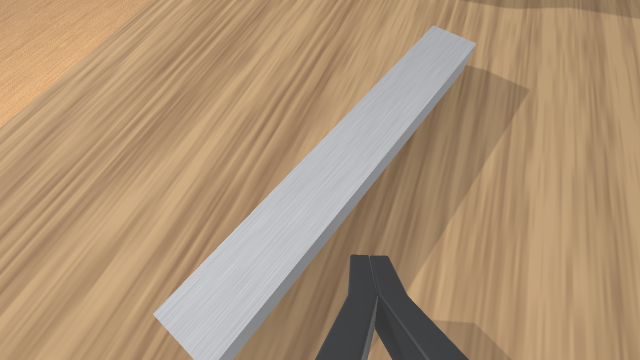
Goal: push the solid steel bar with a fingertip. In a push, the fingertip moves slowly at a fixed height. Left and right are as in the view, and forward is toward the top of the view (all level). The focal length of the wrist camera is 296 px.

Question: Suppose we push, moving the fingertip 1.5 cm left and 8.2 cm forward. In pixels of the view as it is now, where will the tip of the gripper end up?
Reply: [323, 100]

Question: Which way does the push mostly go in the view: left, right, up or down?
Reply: up

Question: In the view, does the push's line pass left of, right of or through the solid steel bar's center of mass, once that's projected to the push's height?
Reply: Left of it

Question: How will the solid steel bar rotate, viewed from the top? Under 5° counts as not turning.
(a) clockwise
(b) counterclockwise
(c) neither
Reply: a

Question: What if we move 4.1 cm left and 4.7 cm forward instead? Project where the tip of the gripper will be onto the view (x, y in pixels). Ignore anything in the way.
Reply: [264, 160]

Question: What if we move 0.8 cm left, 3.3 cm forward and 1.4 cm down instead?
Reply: [339, 203]
